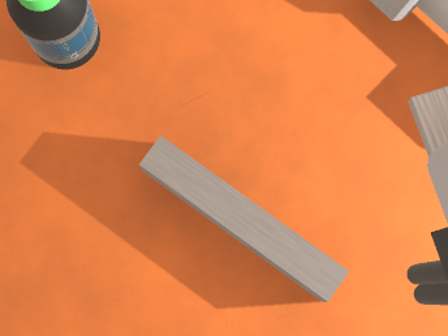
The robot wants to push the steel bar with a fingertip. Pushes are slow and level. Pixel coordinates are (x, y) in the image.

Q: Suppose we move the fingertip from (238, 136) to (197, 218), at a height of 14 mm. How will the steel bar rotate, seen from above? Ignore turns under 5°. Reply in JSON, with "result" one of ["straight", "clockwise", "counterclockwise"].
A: {"result": "counterclockwise"}
